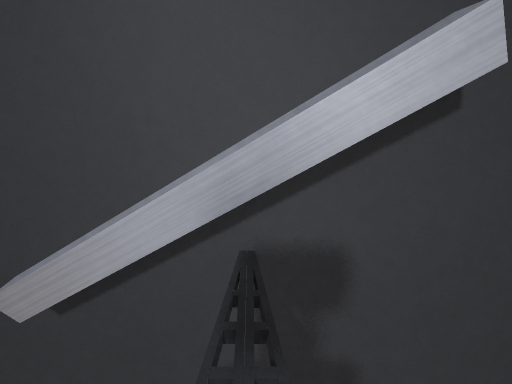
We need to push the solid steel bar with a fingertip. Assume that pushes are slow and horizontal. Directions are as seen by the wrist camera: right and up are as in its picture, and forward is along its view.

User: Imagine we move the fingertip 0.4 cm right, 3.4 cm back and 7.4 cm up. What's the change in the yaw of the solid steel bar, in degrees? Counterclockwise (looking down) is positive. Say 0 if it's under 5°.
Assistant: 17

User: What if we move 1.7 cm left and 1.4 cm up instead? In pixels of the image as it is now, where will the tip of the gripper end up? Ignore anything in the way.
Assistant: [214, 228]
